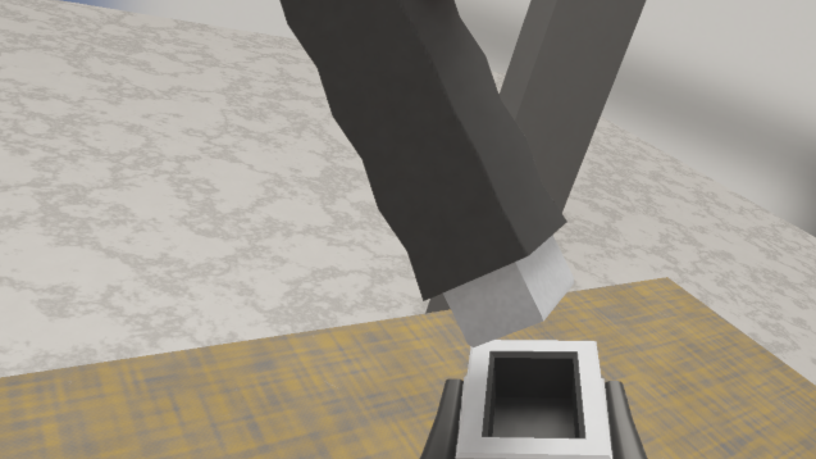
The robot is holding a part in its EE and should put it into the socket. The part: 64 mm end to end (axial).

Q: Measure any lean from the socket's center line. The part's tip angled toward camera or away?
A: toward
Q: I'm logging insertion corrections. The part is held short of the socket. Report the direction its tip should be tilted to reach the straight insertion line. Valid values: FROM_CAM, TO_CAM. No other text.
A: FROM_CAM
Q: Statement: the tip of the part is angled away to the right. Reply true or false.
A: true
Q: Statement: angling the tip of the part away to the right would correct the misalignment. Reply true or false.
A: false
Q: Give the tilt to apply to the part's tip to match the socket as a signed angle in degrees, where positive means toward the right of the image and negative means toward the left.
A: -26°
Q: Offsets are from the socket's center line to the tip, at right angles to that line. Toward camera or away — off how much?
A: 2.3 mm away from the camera.
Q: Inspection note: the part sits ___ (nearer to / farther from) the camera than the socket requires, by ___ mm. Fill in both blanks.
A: Farther from, 2.3 mm
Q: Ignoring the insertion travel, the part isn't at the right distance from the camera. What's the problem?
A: It's too far from the camera.
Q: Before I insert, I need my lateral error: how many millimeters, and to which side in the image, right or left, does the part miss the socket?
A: 0.9 mm, left
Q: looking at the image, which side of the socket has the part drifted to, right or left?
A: left
